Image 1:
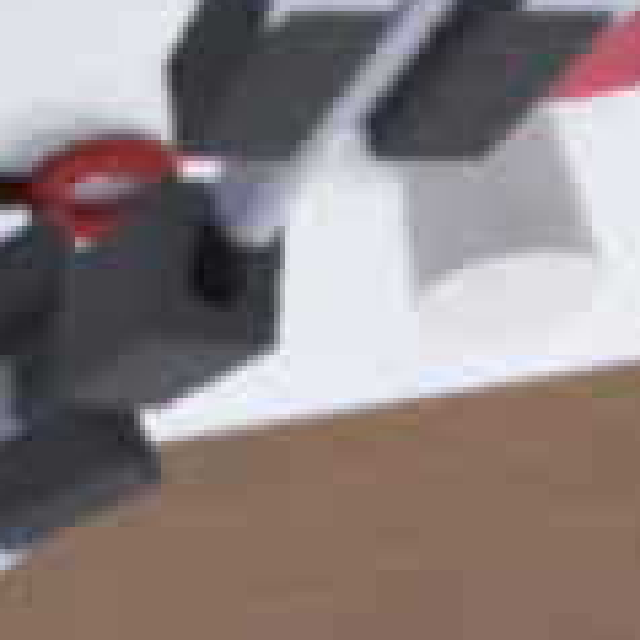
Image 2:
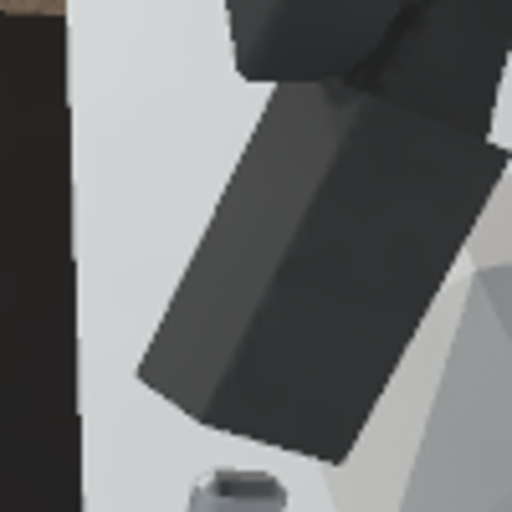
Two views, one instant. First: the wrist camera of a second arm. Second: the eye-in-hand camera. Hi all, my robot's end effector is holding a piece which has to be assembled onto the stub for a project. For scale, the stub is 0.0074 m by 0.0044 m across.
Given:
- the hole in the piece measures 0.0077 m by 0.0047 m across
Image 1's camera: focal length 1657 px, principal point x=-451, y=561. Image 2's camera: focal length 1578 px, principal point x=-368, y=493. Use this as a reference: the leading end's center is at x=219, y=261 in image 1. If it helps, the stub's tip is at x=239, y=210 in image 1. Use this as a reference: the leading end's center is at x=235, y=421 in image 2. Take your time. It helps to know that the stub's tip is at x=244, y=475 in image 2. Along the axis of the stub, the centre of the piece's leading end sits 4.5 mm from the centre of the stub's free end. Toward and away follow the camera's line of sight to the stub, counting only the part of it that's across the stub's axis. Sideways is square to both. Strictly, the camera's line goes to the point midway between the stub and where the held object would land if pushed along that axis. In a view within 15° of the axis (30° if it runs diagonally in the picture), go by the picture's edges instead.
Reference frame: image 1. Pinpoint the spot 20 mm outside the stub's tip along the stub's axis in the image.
x=151, y=332
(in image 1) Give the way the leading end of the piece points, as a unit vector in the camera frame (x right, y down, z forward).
[0.00, -0.10, -0.99]
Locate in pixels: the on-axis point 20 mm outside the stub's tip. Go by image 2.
x=311, y=221
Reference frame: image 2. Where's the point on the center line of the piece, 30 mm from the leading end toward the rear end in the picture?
x=434, y=37
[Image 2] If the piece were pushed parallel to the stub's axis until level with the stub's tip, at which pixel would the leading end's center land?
x=221, y=474
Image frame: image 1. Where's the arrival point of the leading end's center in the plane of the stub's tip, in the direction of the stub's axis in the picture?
x=241, y=232
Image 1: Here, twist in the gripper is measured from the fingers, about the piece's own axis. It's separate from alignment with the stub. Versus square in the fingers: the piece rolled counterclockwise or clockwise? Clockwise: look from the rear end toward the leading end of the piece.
counterclockwise
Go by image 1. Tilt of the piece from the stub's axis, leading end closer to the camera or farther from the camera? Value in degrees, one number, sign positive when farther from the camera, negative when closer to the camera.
-11
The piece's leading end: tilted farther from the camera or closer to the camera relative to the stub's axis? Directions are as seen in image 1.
closer
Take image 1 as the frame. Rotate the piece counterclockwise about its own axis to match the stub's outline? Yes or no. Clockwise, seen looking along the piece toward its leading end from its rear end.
no
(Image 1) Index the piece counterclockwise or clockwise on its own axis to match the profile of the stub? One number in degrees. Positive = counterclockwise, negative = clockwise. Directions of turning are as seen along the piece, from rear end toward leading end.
-6
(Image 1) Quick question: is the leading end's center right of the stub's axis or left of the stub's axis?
right
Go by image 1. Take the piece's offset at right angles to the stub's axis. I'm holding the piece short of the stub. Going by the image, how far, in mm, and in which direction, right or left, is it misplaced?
1.1 mm, right
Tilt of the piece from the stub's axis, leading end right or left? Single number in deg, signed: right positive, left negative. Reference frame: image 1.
9
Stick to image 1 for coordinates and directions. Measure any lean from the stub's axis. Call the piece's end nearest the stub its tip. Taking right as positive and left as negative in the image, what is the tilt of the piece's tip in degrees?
9°
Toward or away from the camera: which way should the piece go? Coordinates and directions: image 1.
Away from the camera
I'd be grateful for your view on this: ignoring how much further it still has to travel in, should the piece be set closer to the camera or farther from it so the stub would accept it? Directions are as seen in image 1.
farther
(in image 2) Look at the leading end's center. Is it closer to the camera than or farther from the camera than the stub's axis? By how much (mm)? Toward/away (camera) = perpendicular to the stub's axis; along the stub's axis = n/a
closer, 1.1 mm
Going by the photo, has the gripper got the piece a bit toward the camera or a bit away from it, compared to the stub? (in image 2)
A bit toward the camera, 1.1 mm.
